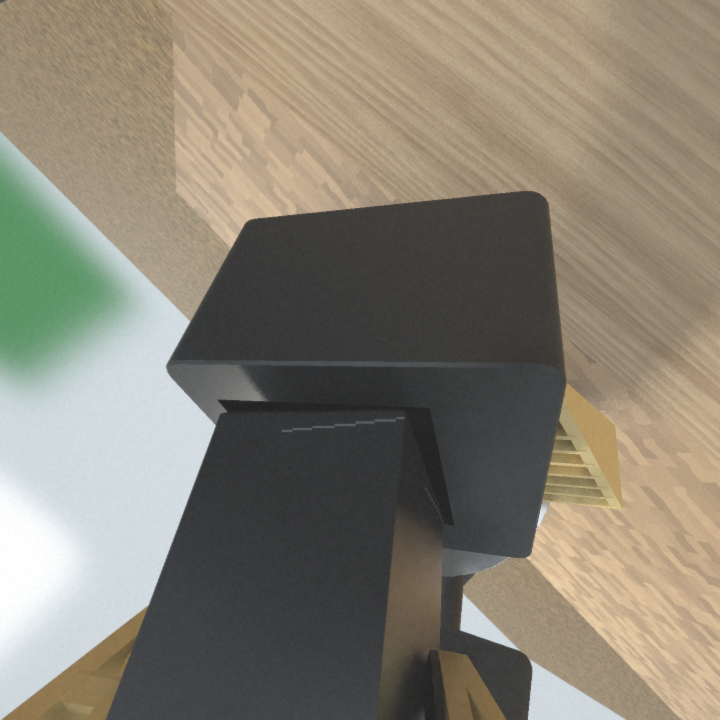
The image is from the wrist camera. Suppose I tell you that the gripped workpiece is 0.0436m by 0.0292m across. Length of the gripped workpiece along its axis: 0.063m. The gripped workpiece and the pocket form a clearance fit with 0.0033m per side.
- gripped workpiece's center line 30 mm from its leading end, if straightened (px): [306, 663]
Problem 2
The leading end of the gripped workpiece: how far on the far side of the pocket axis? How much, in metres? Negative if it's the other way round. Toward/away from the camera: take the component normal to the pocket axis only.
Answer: -0.0066
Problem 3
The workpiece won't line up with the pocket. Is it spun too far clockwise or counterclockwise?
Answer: It's spun 1.7° too far counterclockwise.
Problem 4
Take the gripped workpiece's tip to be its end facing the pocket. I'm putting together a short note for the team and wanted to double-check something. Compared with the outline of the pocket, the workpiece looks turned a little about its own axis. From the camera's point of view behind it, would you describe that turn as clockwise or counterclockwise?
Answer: Counterclockwise
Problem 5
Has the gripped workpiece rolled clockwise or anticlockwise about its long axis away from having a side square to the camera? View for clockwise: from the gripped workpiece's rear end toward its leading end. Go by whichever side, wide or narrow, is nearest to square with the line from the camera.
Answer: anticlockwise
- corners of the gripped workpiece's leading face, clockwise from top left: [228, 411], [401, 409], [439, 513], [317, 506]
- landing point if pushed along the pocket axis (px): [351, 457]
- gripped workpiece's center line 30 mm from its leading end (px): [316, 665]
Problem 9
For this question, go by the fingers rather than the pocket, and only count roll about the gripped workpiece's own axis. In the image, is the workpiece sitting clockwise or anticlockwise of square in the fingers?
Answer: anticlockwise
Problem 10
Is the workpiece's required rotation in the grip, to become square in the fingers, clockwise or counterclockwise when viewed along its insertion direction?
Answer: Clockwise
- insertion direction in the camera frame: [0.20, -0.79, 0.58]
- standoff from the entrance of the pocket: 0.0025 m
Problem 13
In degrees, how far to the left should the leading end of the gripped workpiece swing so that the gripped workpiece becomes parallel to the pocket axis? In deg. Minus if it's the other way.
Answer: -2.8
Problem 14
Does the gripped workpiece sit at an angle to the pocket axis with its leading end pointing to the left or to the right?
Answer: left
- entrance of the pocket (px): [353, 472]
